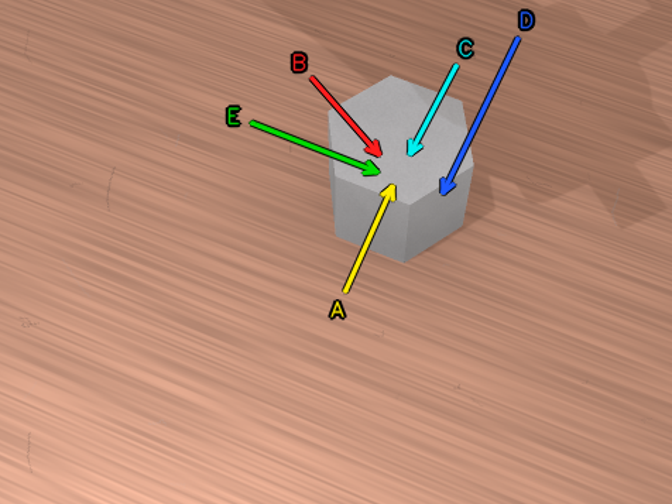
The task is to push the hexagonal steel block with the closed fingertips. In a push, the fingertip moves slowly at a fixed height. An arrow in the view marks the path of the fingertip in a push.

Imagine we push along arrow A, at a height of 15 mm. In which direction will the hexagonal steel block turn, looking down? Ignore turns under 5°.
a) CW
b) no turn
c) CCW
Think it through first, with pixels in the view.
The push goes from [345, 291] to [392, 186].
In the view, it goes mostly up.
The center of mass is at [397, 170]. Projected to the push's height, it's at [396, 175].
The push's line passes through the center of mass.
Pushing up, through the center of mass, slides it with almost no turn.
Answer: b
